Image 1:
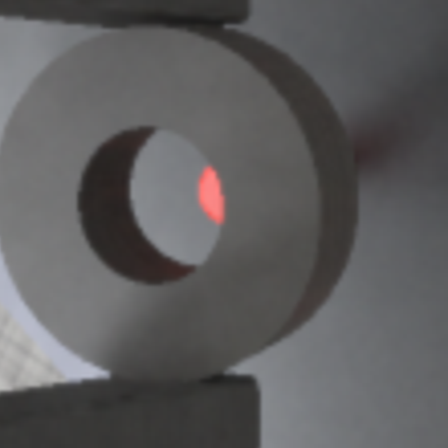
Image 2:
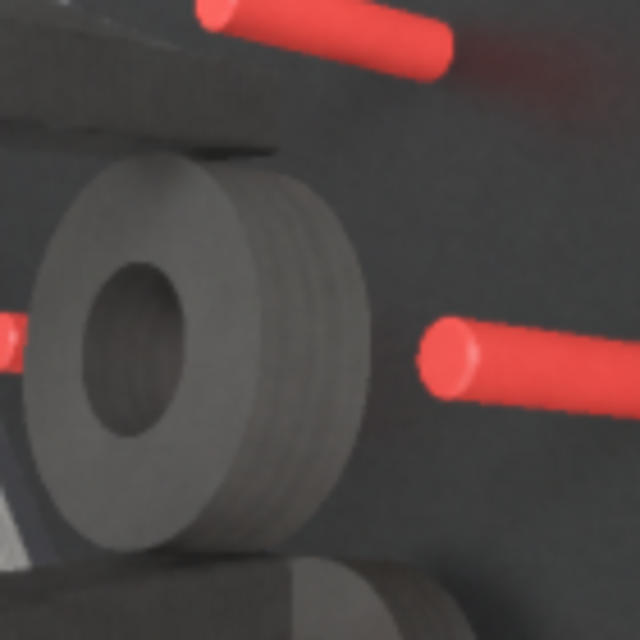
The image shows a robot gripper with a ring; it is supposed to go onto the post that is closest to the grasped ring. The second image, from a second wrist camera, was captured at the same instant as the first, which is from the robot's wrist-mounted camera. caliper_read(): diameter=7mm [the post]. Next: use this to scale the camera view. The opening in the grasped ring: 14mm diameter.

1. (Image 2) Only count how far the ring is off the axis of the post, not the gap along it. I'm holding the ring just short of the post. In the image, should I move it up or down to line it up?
up
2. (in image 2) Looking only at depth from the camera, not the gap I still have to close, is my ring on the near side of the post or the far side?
It's on the far side.
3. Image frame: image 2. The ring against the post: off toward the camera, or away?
away
